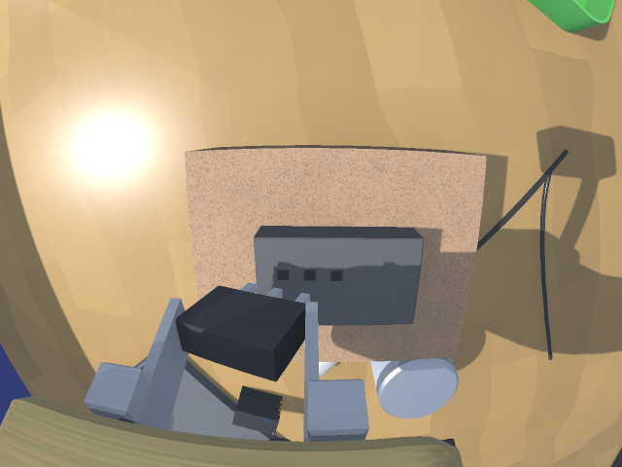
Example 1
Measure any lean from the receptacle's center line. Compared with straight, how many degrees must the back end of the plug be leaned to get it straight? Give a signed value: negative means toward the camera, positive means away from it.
-6°
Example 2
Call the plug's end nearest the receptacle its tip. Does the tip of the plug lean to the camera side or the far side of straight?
It leans to the camera side, by 6°.
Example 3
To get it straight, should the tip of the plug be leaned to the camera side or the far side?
Lean it 6° to the far side.
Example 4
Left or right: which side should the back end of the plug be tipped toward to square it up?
Right
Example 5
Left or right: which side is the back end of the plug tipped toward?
Left
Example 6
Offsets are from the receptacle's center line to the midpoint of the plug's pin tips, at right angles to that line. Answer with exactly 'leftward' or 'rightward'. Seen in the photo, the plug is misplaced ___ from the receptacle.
leftward
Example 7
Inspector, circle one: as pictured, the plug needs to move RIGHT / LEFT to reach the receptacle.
Right
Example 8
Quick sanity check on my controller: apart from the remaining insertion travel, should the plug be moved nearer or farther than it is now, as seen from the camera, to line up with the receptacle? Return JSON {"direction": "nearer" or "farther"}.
{"direction": "nearer"}
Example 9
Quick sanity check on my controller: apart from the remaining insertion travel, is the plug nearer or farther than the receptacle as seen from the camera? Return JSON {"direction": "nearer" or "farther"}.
{"direction": "farther"}
